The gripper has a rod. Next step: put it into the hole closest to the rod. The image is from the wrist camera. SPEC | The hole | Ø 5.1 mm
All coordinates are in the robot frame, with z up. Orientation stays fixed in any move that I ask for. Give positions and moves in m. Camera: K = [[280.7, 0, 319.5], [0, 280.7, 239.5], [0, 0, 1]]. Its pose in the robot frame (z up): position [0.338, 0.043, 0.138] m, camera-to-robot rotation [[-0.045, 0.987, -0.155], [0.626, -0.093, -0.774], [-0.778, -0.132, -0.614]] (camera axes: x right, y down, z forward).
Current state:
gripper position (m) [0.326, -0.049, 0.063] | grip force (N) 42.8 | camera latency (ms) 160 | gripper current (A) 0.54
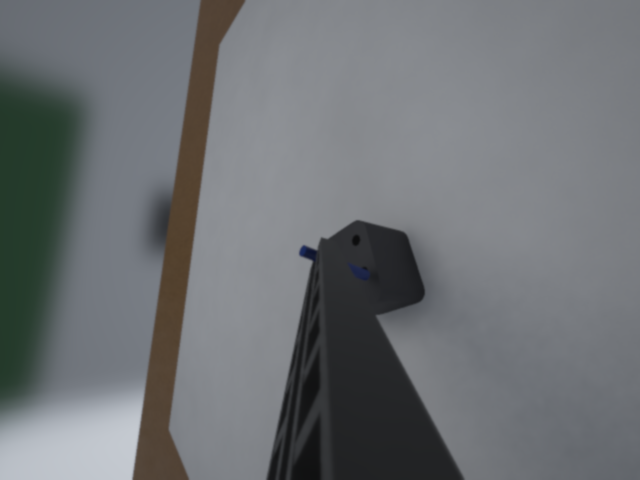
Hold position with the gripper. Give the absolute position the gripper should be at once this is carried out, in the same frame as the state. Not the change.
[0.326, -0.049, 0.063]
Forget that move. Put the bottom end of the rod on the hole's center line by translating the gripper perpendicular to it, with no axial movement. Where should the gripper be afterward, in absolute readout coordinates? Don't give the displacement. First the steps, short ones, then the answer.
Now at [0.326, -0.049, 0.063]
Move by [-0.002, -0.005, 0.000]
x: 0.326 - 0.002 = 0.324
y: -0.049 - 0.005 = -0.054
z: 0.063 + 0.000 = 0.063
Answer: [0.324, -0.054, 0.063]
